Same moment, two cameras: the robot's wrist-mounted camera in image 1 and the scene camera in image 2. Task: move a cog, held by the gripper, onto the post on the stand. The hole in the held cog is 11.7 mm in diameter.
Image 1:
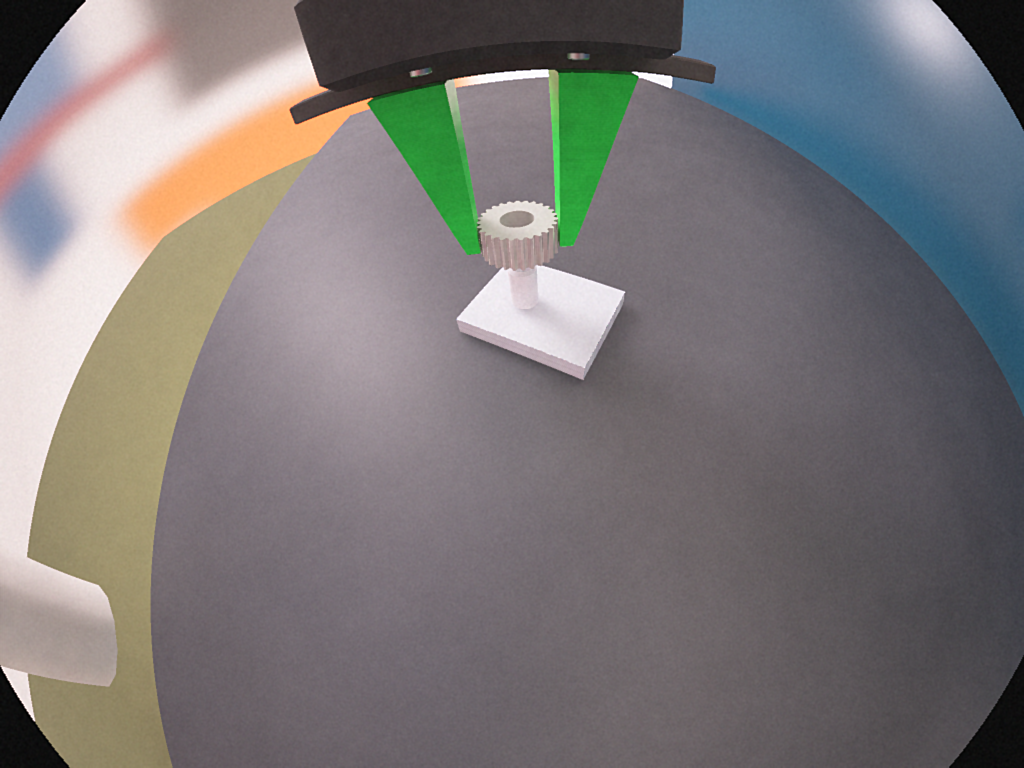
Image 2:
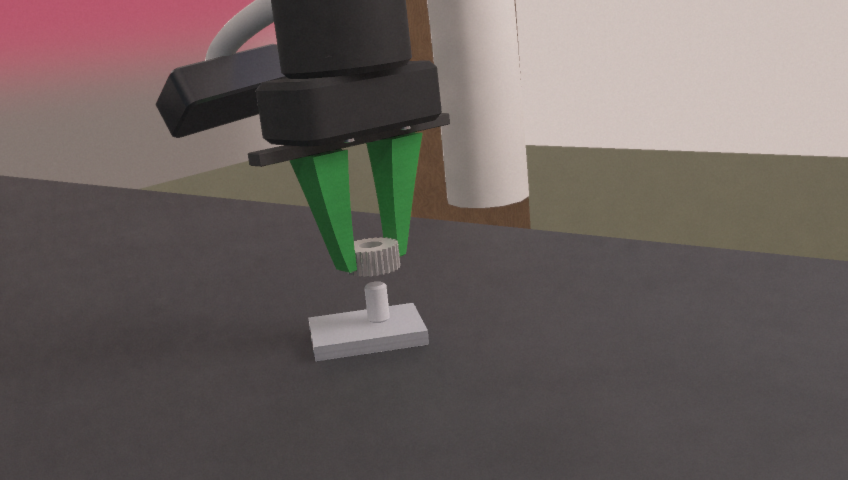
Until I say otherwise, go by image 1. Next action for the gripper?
It's lined up and straight, so slide it straight on.
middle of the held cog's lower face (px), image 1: [519, 247]
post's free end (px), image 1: [521, 265]
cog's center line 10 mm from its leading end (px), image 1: [517, 224]
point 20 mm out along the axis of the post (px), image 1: [517, 219]
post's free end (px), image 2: [375, 284]
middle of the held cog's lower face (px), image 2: [373, 268]
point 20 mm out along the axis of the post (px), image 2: [370, 245]
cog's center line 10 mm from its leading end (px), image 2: [371, 248]
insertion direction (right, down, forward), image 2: [0.09, 0.96, 0.25]
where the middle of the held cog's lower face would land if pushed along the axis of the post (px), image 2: [374, 283]
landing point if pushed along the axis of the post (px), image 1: [521, 265]
